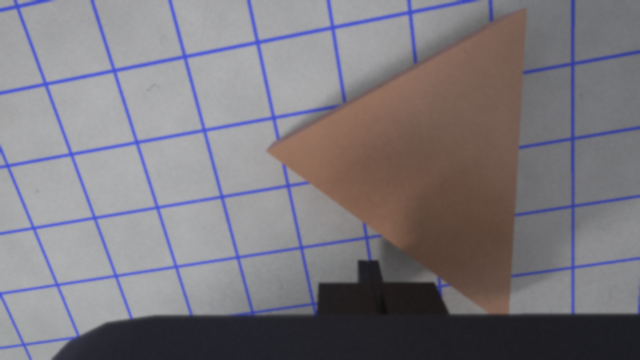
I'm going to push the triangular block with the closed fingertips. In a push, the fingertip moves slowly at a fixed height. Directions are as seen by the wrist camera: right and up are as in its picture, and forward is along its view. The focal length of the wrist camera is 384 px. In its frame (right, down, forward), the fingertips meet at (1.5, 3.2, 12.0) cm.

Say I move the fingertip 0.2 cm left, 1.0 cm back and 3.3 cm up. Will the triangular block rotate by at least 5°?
Yes
